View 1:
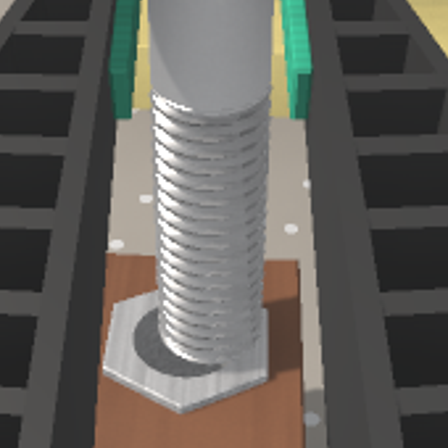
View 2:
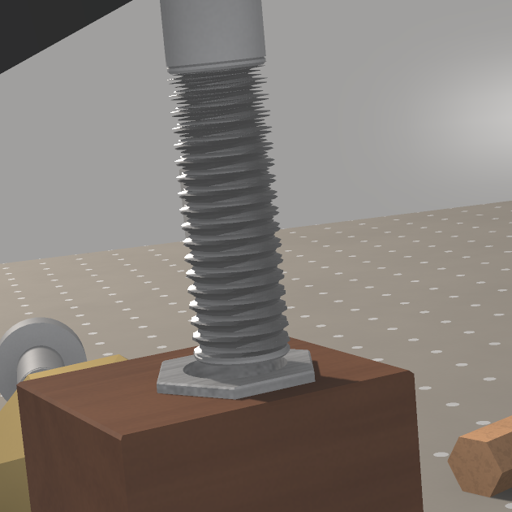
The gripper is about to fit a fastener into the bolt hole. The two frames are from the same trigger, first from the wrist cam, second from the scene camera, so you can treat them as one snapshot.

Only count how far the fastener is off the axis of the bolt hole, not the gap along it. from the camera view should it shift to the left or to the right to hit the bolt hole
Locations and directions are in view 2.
to the left

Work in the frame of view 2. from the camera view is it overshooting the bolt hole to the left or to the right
to the right

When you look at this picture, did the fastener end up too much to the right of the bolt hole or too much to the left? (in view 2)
right

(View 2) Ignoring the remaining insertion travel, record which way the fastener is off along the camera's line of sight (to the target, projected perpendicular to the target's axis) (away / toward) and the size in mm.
Toward, 4.2 mm

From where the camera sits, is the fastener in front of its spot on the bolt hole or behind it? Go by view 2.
in front
